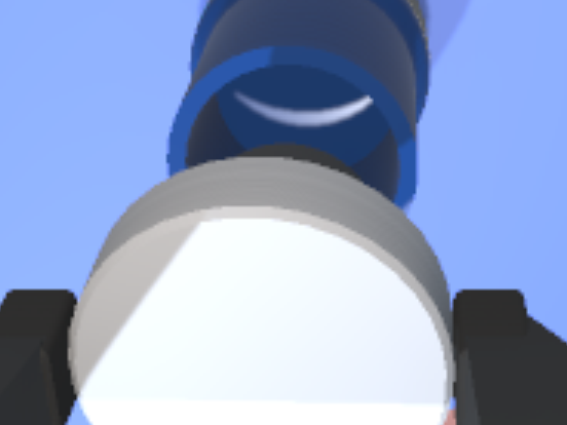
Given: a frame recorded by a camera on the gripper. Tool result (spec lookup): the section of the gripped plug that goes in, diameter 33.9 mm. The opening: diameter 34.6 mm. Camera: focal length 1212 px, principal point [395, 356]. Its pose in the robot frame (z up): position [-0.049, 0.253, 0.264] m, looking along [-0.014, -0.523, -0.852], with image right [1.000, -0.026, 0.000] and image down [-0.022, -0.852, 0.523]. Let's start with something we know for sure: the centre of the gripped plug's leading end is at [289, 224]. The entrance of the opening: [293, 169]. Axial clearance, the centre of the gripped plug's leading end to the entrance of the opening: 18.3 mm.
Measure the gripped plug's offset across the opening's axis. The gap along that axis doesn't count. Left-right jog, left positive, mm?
1.0 mm
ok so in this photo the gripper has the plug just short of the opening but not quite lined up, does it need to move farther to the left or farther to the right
farther to the left
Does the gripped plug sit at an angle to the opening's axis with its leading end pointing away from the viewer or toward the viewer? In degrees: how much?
4° toward
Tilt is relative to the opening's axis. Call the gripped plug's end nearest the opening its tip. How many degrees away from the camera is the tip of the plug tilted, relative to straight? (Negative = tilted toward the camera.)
-4°
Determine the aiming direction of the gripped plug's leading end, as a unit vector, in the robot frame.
[0.02, 0.07, -1.00]
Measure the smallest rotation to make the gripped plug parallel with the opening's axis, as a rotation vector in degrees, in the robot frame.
[-4, 1, 0]
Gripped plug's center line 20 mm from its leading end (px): [276, 296]
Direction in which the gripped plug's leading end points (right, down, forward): [0.02, -0.58, 0.82]
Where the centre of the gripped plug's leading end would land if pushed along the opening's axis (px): [298, 175]
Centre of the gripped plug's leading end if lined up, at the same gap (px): [284, 217]
